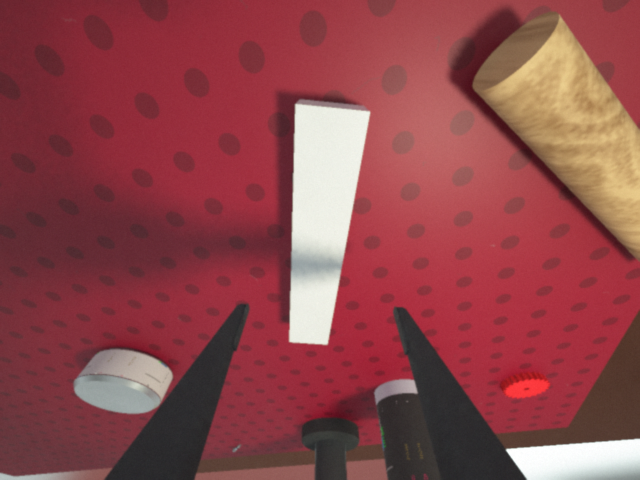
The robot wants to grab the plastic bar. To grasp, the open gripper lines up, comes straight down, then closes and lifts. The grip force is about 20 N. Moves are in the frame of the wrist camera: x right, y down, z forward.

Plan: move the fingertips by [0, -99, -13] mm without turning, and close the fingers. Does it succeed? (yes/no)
yes
